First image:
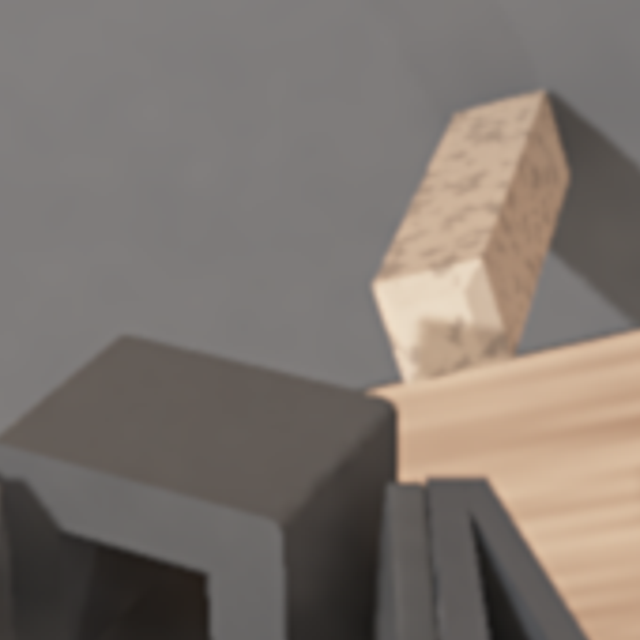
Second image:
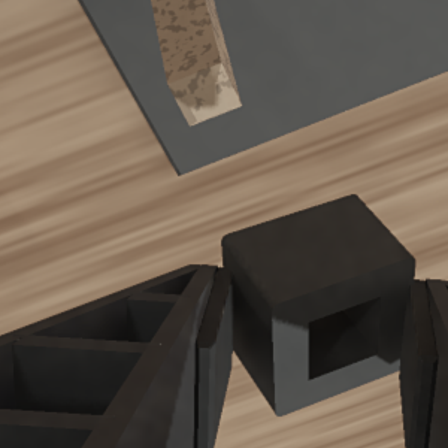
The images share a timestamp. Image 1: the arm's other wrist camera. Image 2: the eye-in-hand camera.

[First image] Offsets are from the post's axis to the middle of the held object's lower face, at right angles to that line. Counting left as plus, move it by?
-5 mm
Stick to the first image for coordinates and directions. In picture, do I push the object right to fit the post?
Yes
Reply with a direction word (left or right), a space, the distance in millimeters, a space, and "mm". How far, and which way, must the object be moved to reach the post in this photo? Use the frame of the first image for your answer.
right 5 mm
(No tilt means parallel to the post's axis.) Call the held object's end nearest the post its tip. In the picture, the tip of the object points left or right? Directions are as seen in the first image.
right
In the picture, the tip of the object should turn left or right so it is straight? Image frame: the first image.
left
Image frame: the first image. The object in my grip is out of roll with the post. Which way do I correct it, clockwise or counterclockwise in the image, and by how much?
Counterclockwise, by 19°.
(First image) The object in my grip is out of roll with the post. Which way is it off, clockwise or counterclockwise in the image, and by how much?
Clockwise, by 19°.
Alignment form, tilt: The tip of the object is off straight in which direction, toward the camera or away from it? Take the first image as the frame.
The tip is off straight by 10° toward the camera.
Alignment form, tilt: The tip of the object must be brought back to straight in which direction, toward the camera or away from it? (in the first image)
The tip must be brought back 10° away from the camera.
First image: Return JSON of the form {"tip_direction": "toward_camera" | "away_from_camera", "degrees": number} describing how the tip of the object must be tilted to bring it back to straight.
{"tip_direction": "away_from_camera", "degrees": 10}
